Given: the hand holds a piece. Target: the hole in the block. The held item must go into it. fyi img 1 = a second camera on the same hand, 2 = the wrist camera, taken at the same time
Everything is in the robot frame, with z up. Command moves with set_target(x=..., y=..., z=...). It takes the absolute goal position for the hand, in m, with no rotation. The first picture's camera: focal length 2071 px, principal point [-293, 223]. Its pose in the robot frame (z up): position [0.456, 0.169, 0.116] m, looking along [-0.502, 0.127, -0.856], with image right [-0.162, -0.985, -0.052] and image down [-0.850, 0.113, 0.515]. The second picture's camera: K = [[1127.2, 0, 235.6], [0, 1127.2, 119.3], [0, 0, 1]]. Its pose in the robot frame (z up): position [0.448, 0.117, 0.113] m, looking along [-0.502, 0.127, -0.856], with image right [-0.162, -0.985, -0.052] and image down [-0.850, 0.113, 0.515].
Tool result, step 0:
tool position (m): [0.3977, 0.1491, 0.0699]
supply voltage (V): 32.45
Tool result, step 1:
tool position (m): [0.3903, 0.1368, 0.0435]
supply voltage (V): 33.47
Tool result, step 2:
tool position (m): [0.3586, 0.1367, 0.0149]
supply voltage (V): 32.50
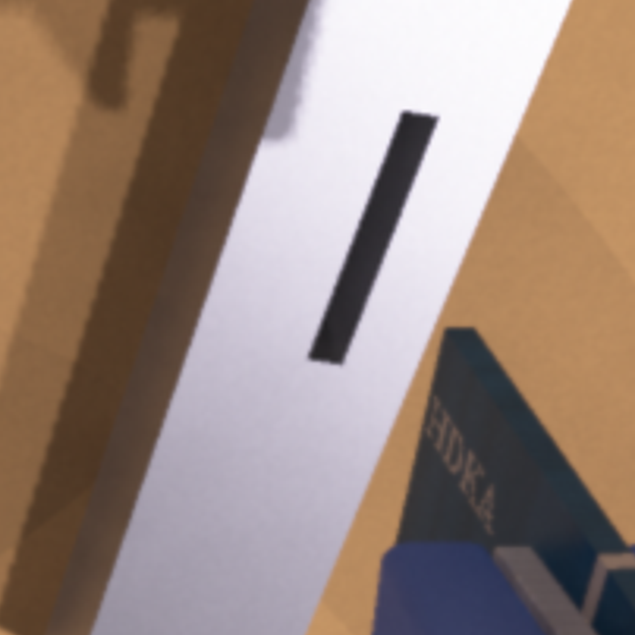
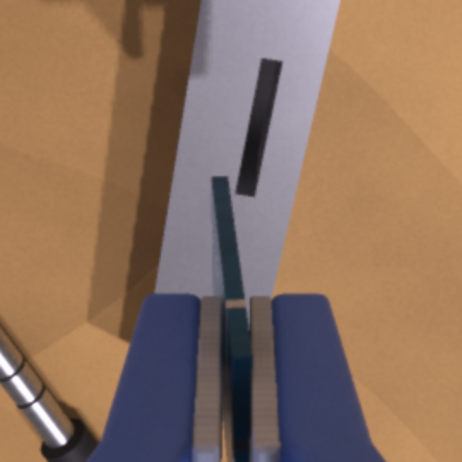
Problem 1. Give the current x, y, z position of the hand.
[0.3586, 0.1367, 0.0149]
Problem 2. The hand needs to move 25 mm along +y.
set_target(x=0.3586, y=0.1617, z=0.0149)
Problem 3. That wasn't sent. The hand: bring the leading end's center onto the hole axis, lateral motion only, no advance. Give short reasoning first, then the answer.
Now at [0.3586, 0.1367, 0.0149]
Move by [-0.0023, -0.0034, 0.0000]
x: 0.3586 - 0.0023 = 0.3563
y: 0.1367 - 0.0034 = 0.1333
z: 0.0149 + 0.0000 = 0.0149
=> set_target(x=0.3563, y=0.1333, z=0.0149)
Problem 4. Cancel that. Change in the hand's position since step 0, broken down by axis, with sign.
[-0.0391, -0.0124, -0.0550]
